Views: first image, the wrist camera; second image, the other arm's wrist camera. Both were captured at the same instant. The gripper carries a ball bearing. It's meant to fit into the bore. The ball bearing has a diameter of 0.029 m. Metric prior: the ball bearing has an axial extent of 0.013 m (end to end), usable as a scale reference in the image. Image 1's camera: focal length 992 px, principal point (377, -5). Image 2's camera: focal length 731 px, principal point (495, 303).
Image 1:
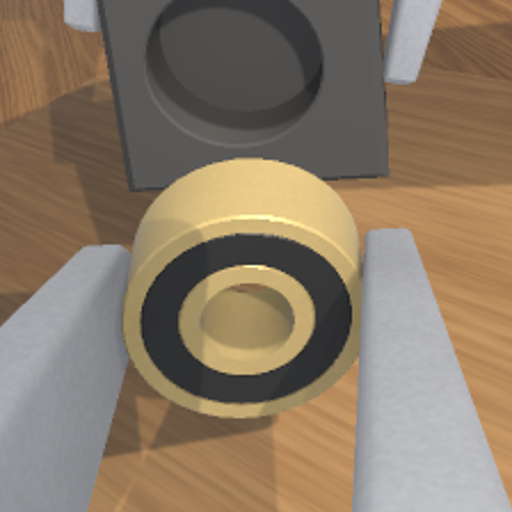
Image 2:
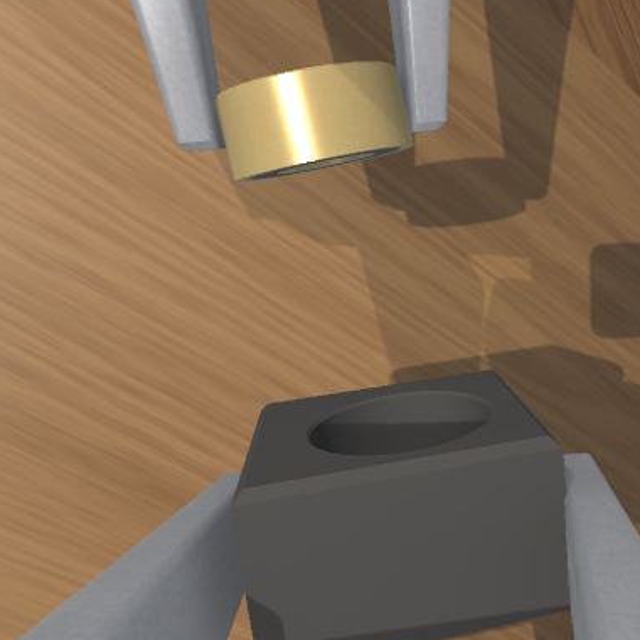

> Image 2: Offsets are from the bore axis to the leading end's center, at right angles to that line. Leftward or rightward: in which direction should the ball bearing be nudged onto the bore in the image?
Rightward
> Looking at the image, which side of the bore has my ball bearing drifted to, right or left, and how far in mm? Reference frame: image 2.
Left, 6.5 mm
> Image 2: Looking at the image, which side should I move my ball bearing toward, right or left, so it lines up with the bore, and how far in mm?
Right, 6.5 mm
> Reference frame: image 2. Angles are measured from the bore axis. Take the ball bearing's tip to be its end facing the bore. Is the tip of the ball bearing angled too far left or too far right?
Too far right
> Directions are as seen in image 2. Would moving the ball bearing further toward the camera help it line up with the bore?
Yes
